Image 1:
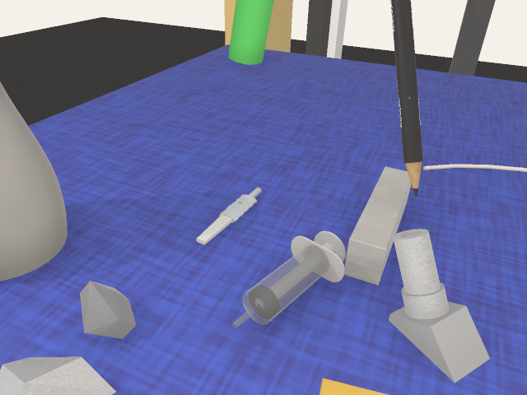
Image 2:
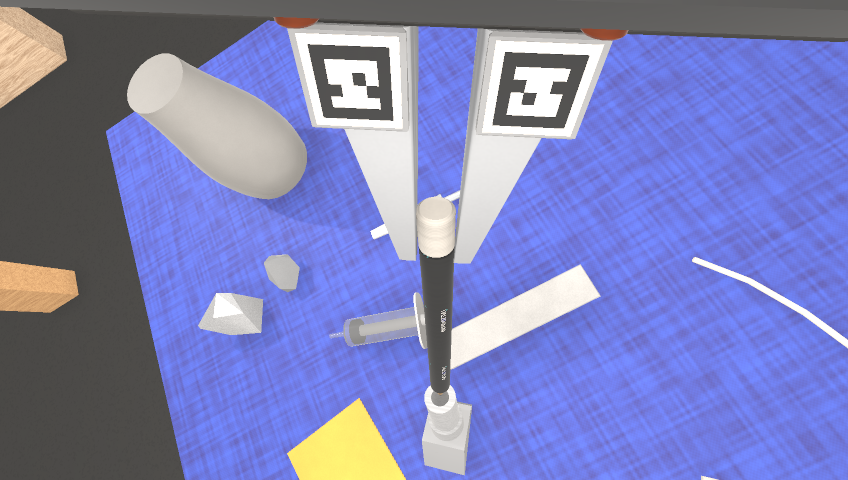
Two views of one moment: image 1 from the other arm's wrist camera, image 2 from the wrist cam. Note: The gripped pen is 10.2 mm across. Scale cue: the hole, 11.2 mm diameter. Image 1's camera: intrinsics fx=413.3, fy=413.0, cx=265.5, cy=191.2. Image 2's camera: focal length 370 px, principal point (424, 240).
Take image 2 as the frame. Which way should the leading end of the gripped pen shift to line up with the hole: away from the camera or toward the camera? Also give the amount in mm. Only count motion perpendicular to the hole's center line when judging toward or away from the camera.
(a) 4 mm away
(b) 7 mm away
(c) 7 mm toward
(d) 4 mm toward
b

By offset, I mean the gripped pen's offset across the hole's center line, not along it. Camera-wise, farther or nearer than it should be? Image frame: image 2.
Nearer

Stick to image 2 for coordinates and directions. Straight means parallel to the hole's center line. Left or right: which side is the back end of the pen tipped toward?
Right

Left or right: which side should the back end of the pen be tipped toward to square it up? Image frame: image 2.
Left

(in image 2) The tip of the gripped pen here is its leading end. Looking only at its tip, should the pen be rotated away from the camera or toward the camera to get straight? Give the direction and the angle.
Toward the camera, 6.3°

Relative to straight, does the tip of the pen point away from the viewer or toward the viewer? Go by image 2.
away
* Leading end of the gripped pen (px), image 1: (416, 196)
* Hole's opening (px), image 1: (410, 233)
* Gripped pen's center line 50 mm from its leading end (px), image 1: (409, 105)
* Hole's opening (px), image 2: (439, 397)
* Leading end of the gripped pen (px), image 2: (440, 394)
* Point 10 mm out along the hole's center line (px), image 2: (438, 390)
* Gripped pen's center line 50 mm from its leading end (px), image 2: (439, 360)
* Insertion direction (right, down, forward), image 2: [0.14, 0.69, 0.71]
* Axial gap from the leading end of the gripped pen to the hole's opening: 21 mm
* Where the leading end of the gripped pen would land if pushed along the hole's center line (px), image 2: (444, 408)
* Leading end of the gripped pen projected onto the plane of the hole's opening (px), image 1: (423, 232)

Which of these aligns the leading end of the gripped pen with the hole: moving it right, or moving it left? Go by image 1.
Left

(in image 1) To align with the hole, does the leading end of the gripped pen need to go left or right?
Left
